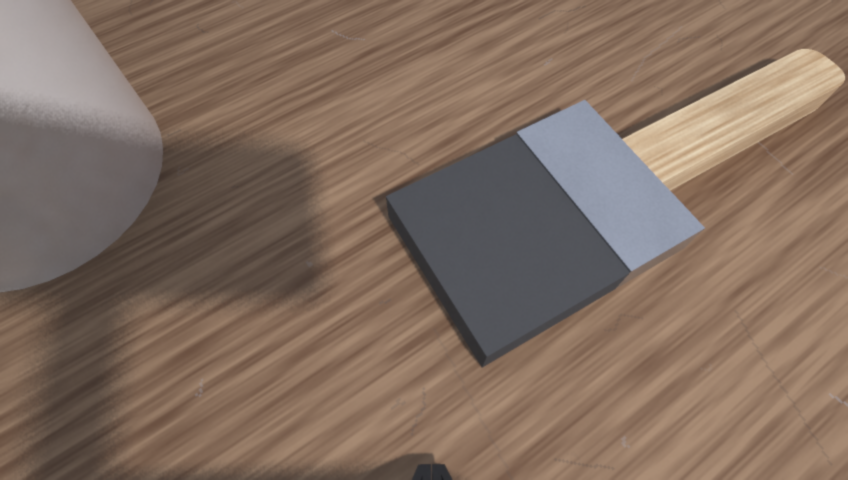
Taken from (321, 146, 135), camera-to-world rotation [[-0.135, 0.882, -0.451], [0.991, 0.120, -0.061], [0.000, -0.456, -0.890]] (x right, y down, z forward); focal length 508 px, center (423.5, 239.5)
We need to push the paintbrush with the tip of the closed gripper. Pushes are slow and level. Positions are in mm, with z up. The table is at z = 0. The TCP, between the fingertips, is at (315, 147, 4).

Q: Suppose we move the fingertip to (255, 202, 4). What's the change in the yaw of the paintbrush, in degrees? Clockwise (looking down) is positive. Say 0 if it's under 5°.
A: 0
